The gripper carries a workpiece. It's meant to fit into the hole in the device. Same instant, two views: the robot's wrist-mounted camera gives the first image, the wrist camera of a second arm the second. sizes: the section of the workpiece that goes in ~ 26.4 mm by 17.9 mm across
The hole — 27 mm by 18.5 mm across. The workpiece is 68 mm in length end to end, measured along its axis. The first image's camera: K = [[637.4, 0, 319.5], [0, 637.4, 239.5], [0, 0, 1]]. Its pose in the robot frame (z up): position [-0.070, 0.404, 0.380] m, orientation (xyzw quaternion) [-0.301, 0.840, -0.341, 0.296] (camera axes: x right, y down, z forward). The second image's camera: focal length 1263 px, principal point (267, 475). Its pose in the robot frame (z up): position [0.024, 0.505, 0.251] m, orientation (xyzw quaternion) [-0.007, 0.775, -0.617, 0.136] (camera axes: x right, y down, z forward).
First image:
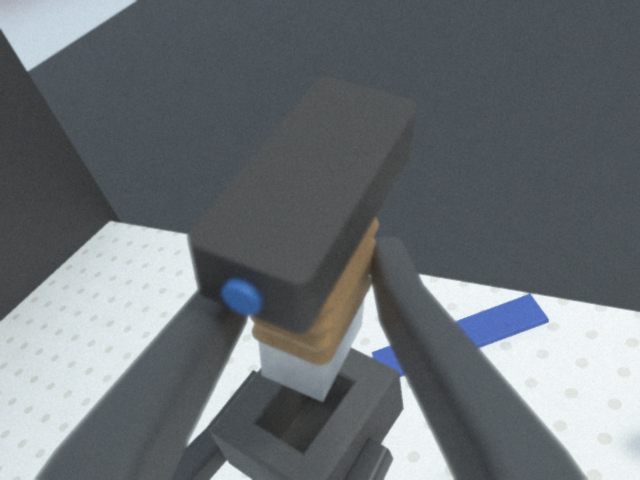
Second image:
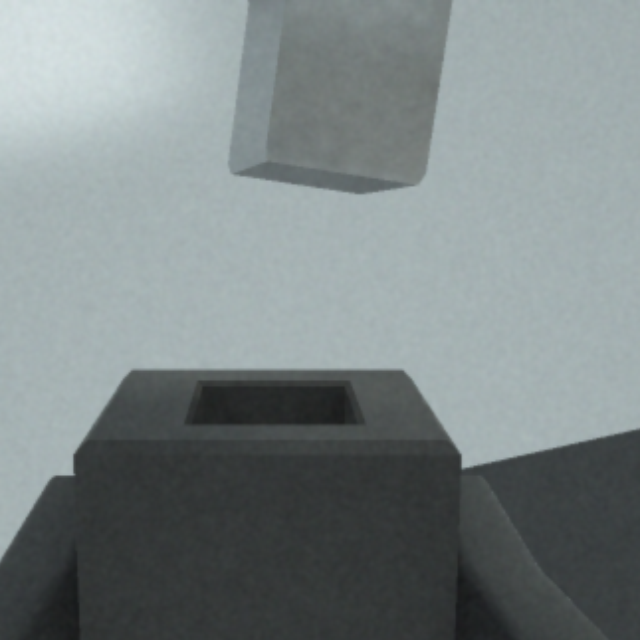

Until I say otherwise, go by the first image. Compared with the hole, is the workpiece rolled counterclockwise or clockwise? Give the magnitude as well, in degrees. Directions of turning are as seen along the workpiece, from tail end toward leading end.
10.3° counterclockwise

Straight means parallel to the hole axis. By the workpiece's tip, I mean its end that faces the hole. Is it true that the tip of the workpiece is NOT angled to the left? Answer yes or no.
no

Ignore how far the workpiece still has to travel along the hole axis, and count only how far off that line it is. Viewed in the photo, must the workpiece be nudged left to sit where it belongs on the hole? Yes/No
Yes

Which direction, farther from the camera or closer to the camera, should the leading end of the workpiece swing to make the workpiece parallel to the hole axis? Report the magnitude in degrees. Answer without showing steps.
2.9° closer

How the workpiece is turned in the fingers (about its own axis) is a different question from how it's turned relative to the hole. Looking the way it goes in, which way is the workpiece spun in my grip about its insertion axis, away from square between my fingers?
Clockwise

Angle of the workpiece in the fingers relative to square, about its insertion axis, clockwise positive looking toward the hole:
+25.3°

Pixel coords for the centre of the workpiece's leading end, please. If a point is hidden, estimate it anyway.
(313, 352)

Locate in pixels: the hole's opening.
(305, 401)

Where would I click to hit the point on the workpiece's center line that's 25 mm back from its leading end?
(313, 297)

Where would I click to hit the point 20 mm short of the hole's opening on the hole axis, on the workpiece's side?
(293, 367)

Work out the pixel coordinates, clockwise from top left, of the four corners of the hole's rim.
(306, 356), (354, 381), (303, 453), (254, 422)

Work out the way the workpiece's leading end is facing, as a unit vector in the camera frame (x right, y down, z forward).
[-0.01, 0.68, 0.74]

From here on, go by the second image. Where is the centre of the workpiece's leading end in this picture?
(318, 179)

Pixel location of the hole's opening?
(274, 400)

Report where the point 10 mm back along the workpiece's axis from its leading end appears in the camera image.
(330, 92)

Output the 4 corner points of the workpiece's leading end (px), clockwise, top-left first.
(230, 174), (267, 161), (418, 185), (360, 194)

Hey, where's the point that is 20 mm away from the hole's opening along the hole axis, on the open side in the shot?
(274, 230)

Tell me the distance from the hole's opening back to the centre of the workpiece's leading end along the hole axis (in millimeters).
25.6

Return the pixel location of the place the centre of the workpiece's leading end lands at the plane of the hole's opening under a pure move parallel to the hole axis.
(316, 394)

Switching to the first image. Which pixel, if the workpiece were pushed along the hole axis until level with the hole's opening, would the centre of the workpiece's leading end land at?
(326, 398)

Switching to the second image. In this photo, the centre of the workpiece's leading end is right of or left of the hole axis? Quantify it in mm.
5.0 mm right
